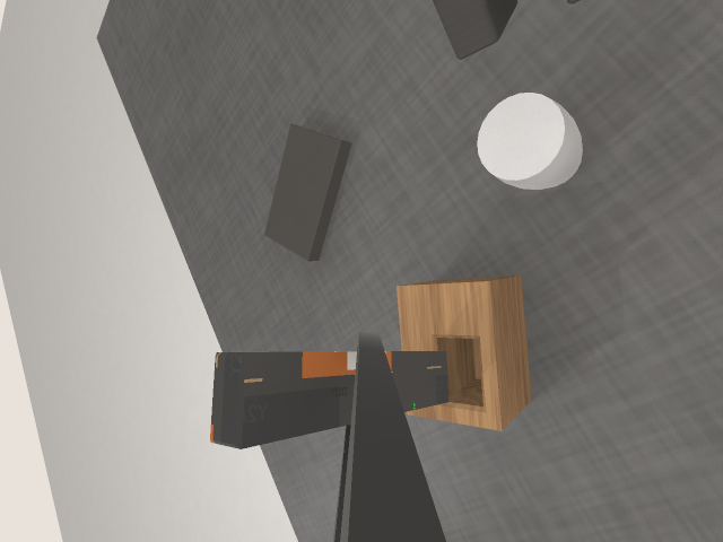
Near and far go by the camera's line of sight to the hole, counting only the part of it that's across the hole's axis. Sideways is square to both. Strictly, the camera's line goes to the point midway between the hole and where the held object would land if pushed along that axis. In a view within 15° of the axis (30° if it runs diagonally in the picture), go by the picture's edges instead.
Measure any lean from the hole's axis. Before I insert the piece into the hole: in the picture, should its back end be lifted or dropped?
Dropped

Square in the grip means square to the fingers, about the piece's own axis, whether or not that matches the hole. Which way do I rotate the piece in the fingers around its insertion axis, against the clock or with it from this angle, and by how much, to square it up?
With the clock, 23°

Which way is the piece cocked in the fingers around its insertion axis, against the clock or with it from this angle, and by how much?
Against the clock, 23°

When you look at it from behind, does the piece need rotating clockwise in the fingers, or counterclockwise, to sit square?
clockwise

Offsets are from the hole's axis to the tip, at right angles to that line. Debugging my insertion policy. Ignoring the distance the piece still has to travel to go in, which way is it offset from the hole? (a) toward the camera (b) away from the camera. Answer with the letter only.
b

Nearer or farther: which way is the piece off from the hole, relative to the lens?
Farther

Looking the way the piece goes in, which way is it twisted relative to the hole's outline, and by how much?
Counterclockwise, 3°

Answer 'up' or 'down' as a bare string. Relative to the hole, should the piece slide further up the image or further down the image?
down
